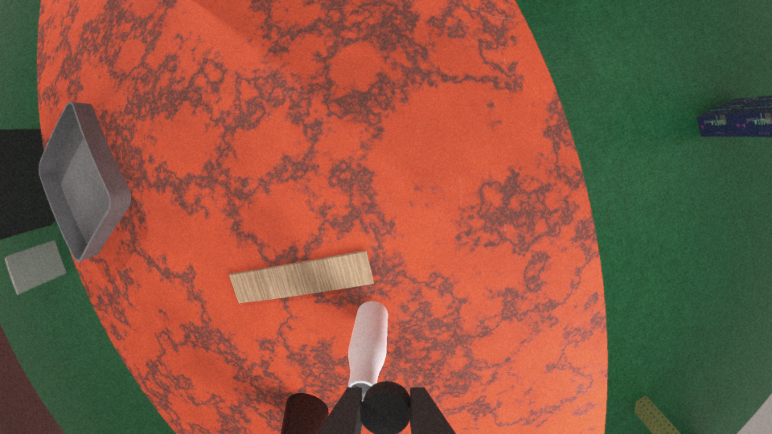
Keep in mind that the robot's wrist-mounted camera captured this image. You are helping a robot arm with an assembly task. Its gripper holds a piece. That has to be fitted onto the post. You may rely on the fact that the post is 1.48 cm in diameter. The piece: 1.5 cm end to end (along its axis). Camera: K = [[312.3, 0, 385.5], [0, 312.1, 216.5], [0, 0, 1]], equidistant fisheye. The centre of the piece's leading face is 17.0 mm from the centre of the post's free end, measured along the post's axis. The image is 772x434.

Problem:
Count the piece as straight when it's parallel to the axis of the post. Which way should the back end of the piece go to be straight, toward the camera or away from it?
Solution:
Away from the camera, by 20°.
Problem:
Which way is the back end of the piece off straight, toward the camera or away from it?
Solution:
Toward the camera, by 20°.
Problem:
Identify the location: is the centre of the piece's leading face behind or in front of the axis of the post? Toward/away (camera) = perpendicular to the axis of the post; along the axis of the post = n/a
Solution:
In front
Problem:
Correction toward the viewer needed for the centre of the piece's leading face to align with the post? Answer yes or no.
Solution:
No
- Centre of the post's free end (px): (361, 391)
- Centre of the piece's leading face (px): (387, 401)
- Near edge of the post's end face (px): (362, 381)
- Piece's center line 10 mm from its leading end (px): (385, 410)
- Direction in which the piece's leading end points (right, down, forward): [0.07, 0.17, 0.98]
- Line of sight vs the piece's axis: 24°
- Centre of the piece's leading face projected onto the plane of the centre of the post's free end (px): (388, 378)
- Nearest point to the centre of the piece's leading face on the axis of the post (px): (358, 414)
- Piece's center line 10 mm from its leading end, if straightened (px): (386, 417)
